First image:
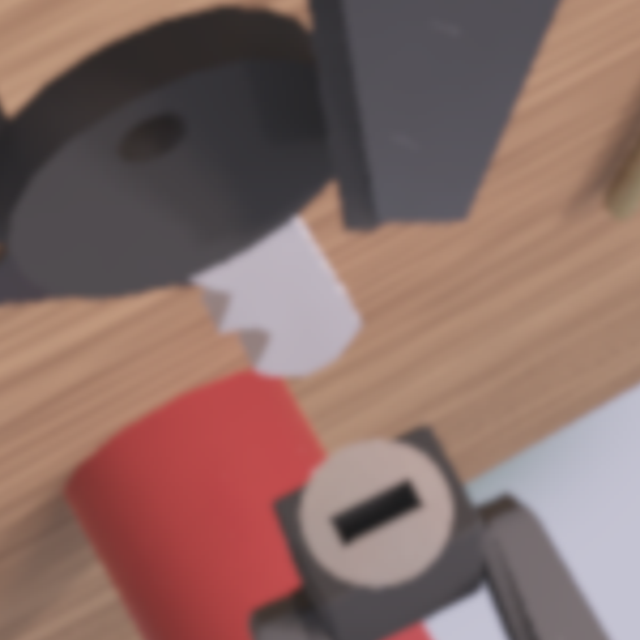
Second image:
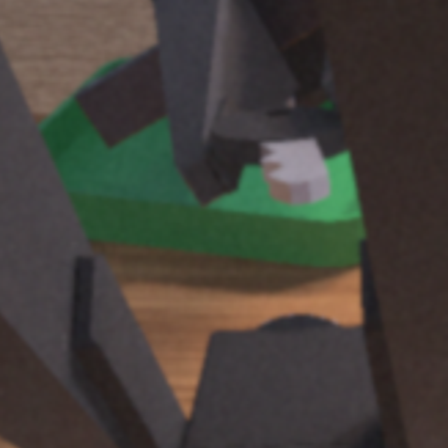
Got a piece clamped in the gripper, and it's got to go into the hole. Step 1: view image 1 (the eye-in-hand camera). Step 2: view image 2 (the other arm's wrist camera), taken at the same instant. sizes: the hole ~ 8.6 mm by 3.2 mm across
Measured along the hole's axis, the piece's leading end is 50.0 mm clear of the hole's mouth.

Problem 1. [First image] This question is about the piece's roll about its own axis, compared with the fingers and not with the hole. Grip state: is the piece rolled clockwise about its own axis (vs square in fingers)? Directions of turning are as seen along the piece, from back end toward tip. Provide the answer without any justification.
no
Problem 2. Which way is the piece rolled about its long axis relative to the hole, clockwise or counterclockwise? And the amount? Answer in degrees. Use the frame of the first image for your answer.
1 degree clockwise
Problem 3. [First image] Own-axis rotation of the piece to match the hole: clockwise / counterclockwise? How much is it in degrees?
1 degree counterclockwise
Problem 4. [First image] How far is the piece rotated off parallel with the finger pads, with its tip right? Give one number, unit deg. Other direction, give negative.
+9
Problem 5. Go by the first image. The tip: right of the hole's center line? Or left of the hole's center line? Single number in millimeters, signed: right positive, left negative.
-2
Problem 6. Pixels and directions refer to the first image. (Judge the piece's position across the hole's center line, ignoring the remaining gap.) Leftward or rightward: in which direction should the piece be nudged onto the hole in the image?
Rightward
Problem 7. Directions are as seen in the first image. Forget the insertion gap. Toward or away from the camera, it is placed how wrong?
Too much toward the camera
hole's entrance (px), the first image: (376, 512)
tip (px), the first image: (311, 351)
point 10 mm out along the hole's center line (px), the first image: (371, 481)
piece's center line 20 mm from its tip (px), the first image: (233, 242)
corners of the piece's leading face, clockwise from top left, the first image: (288, 343), (318, 327), (335, 359), (305, 376)
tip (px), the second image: (300, 193)
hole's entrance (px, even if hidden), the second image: (304, 380)
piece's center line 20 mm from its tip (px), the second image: (287, 155)
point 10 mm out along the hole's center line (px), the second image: (308, 336)
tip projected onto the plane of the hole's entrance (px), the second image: (273, 371)
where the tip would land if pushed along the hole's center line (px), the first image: (354, 536)
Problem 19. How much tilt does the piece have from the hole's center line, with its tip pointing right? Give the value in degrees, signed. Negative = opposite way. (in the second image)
+7
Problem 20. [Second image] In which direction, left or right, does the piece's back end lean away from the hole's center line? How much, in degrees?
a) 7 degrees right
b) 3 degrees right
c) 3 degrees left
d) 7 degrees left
d
